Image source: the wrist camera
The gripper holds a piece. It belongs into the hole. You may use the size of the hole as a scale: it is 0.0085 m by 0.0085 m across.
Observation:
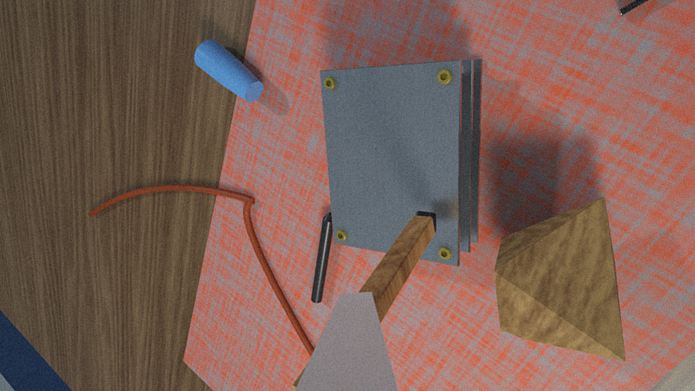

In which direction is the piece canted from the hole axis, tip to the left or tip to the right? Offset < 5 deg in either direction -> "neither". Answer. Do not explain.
neither
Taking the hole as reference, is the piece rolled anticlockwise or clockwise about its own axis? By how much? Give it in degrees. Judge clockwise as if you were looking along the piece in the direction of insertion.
Anticlockwise, 3 deg
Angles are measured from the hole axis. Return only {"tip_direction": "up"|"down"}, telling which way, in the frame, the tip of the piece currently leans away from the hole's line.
{"tip_direction": "up"}
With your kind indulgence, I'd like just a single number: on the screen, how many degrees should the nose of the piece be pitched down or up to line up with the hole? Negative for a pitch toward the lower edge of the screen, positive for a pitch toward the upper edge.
-14°
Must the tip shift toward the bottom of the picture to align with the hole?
Yes
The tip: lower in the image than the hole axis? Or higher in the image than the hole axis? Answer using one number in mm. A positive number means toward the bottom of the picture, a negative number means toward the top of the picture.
-2.7
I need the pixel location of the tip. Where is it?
[423, 225]
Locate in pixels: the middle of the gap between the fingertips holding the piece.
[359, 318]
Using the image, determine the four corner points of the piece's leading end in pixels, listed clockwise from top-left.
[412, 215], [432, 216], [435, 234], [415, 232]
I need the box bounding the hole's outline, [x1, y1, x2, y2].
[415, 210, 435, 232]
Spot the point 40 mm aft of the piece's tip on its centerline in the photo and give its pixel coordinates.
[378, 293]
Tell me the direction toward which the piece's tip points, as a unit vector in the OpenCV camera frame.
[0.49, -0.50, 0.72]
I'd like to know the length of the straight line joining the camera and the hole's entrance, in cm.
17.6 cm
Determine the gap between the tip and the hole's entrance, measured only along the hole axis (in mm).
9.7 mm
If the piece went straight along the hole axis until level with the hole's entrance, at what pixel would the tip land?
[432, 217]
